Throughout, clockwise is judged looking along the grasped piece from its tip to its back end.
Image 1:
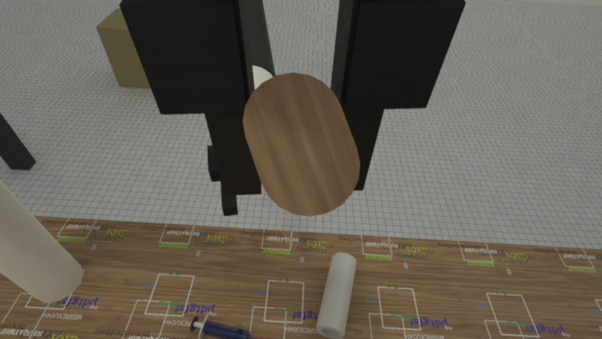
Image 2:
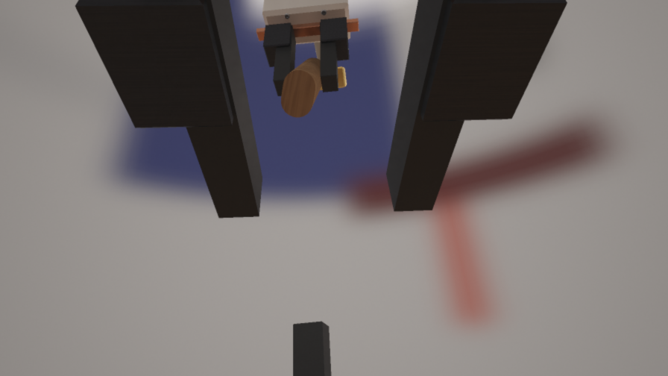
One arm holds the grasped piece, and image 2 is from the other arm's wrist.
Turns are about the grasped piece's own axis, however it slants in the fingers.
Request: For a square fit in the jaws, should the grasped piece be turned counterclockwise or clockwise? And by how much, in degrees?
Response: counterclockwise, 17 degrees
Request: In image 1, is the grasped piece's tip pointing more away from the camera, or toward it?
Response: away
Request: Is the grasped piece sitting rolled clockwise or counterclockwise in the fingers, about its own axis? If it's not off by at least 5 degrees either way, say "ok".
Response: clockwise
